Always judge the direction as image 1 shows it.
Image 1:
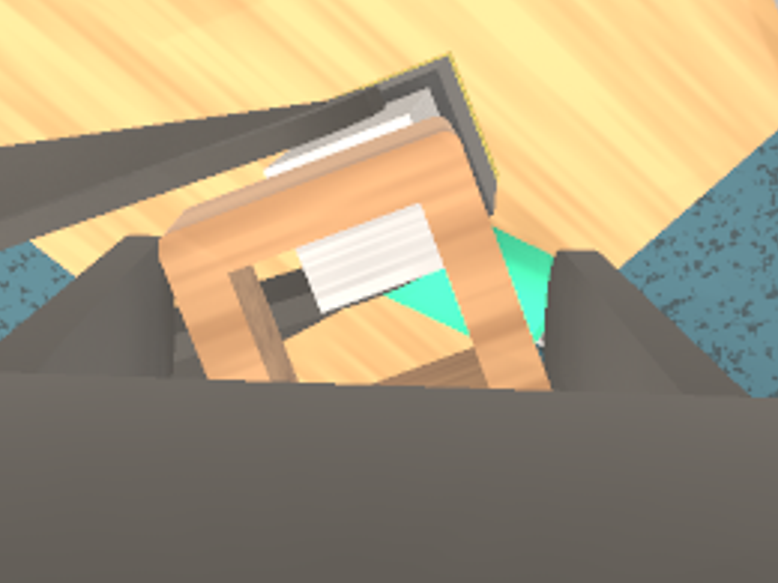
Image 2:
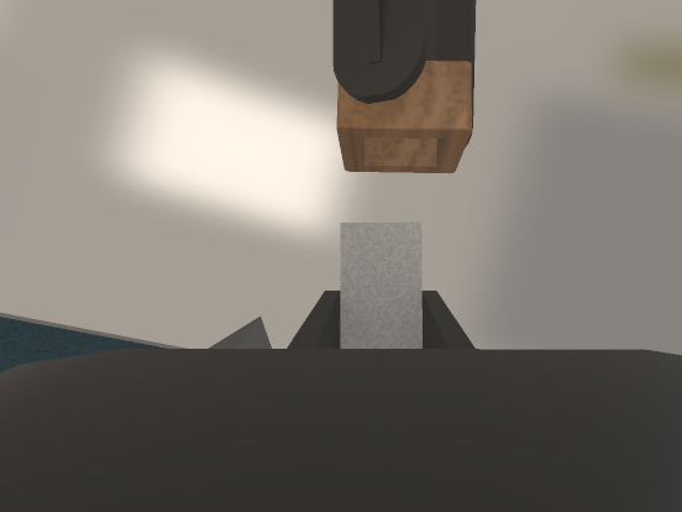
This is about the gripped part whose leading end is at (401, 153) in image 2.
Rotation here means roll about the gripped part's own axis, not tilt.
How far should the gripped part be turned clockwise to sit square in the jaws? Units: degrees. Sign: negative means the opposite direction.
+22
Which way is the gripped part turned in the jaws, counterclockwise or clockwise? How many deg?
22° counterclockwise
